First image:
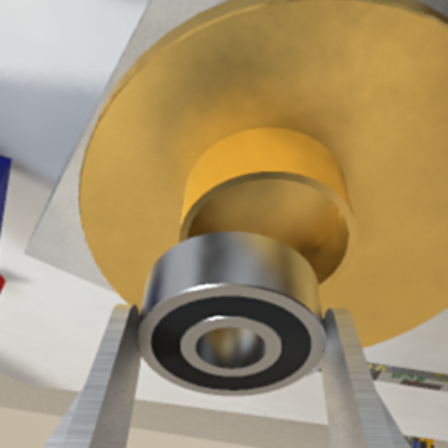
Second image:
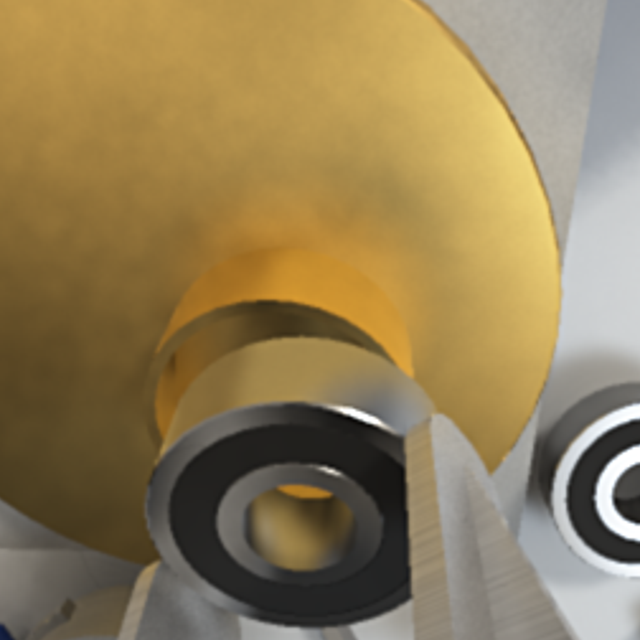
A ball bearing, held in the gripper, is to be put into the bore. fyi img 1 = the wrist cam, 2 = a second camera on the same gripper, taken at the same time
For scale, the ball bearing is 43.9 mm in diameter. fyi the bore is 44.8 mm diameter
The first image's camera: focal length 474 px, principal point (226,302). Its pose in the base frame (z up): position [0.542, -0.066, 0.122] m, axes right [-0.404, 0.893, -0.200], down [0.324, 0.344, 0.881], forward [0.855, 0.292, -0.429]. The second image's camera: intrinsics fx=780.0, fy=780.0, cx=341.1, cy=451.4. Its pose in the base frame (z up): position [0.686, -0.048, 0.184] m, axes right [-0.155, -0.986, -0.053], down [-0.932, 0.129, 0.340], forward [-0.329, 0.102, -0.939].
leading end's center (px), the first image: (231,297)
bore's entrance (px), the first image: (267,247)
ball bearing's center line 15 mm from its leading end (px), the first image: (230,345)
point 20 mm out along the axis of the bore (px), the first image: (269,301)
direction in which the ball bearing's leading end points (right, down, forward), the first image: [0.02, -0.75, 0.66]
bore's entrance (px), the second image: (278,422)
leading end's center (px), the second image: (308,458)
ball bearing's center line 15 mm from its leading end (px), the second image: (300,524)
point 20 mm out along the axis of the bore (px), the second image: (264,495)
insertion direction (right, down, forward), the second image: [0.05, -0.62, 0.79]
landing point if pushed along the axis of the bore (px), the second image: (317,394)
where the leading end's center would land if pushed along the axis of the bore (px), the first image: (232,249)
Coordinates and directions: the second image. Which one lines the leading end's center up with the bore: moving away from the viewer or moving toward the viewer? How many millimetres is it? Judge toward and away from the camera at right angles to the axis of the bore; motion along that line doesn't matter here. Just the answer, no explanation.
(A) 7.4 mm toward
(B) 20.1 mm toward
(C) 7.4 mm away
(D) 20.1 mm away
C
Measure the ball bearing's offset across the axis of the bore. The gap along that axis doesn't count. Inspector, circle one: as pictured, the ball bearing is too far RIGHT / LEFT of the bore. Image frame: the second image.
Right
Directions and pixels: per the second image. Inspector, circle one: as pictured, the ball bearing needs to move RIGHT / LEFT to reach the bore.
Left
